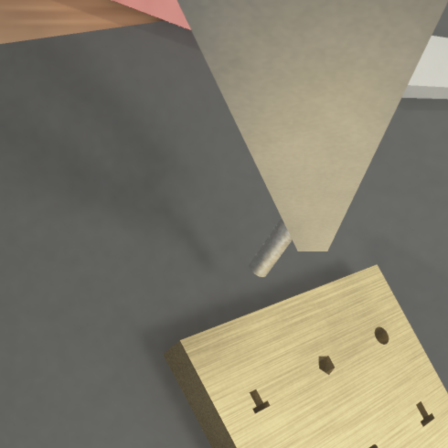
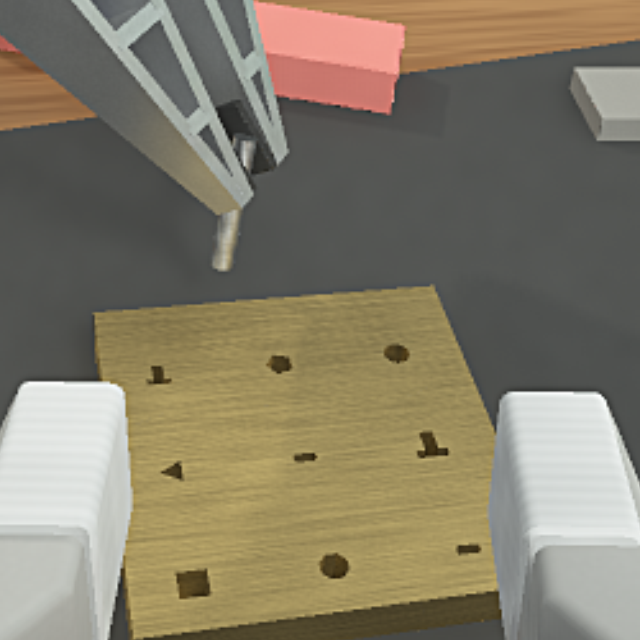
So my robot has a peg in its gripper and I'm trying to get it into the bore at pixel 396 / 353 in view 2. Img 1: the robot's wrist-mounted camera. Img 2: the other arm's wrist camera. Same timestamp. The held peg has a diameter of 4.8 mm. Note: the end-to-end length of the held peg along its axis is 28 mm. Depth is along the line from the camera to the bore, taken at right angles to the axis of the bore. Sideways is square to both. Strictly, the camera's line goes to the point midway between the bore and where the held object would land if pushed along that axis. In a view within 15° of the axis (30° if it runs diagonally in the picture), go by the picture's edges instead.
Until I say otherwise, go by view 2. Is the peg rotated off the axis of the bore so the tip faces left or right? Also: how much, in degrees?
5° left
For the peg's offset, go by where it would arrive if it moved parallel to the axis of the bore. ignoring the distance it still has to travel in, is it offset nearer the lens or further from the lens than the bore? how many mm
further from the lens, 17 mm
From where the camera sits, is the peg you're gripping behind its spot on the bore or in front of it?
Behind
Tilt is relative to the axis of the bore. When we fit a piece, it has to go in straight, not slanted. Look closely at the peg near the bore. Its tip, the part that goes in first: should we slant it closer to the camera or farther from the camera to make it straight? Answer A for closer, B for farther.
B
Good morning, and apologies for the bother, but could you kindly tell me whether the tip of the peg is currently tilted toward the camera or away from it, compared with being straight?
Toward
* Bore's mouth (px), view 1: (381, 335)
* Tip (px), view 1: (257, 269)
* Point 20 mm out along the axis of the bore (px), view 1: (436, 305)
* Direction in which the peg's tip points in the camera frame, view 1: [-0.54, 0.63, 0.56]
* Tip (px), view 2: (221, 265)
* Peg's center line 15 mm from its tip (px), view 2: (233, 198)
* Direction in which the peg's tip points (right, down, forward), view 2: [-0.19, 0.92, 0.33]
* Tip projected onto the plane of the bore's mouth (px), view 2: (220, 274)
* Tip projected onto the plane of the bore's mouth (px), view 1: (252, 274)
